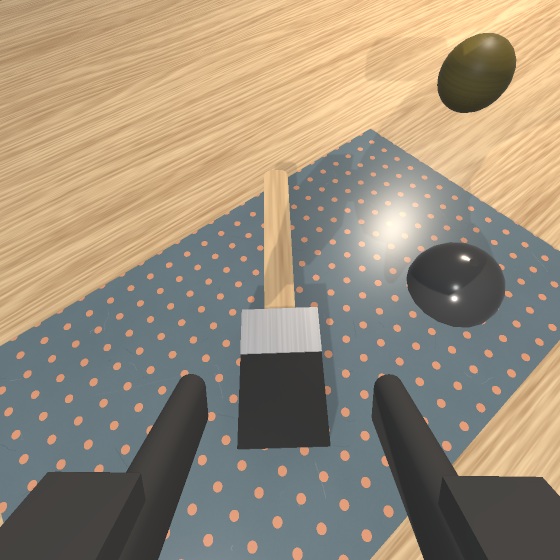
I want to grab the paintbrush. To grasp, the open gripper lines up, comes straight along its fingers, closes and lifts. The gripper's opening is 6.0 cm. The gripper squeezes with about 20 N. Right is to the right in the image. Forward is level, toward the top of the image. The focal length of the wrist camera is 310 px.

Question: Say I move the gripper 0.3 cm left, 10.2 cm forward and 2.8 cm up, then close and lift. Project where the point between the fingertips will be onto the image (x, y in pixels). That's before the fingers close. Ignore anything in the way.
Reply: (279, 150)

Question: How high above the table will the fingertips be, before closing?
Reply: 8.4 cm

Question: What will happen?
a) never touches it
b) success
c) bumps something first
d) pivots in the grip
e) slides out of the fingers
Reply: a
